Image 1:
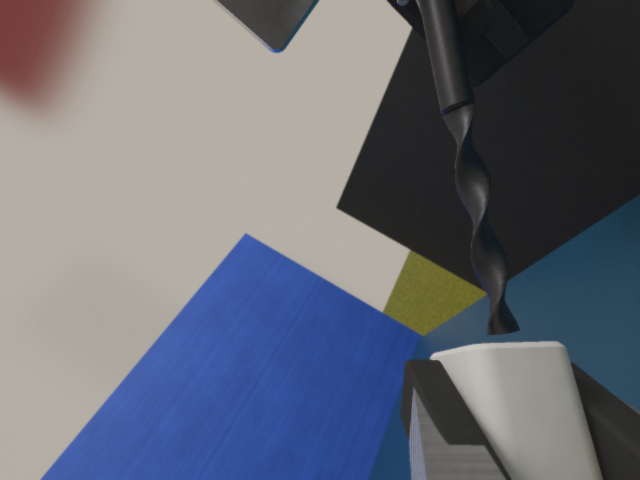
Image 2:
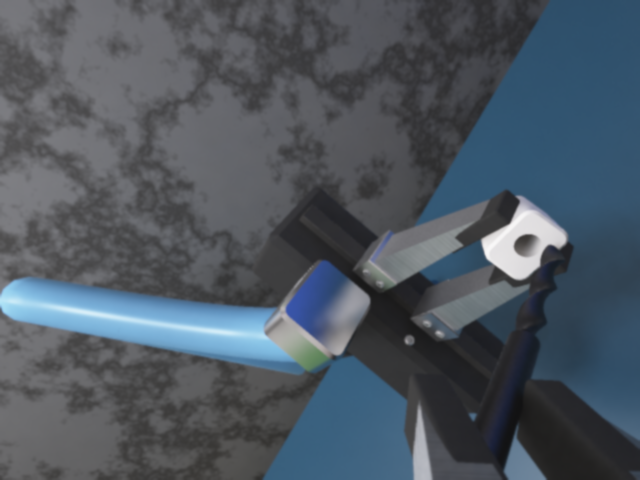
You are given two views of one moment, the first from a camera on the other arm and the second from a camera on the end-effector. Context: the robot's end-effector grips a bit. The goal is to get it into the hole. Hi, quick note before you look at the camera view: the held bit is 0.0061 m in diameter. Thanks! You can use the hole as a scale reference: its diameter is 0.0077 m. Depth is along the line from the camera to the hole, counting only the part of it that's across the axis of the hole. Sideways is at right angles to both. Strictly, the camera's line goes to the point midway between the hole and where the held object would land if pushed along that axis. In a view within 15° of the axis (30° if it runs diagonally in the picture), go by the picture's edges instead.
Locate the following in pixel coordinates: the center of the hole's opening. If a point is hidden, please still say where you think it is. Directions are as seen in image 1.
[487, 348]
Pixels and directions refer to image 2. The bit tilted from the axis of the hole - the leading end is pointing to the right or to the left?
right
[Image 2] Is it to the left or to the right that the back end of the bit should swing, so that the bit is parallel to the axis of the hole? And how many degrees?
right, 19°
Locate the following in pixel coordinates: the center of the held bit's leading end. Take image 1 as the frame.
[503, 332]
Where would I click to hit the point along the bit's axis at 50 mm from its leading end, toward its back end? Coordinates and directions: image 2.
[516, 362]
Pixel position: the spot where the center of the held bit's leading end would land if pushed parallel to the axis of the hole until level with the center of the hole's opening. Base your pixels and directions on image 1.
[507, 349]
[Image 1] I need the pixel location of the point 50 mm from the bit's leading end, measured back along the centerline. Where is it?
[450, 73]
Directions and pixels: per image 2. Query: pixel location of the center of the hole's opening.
[527, 245]
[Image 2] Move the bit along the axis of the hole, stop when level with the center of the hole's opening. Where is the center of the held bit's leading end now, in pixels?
[552, 248]
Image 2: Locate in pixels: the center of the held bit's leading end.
[555, 252]
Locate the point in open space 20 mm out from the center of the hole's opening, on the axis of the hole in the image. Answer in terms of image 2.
[544, 270]
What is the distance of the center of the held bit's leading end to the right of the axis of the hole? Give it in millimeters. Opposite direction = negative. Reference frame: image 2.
6.6
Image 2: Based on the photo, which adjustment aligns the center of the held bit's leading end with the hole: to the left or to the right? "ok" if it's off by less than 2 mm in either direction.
left
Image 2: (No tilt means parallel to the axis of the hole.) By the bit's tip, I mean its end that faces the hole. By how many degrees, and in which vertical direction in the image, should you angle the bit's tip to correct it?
10° down
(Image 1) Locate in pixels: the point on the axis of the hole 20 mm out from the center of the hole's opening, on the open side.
[465, 242]
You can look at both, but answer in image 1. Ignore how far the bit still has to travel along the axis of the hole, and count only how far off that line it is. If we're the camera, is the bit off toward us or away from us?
away from us
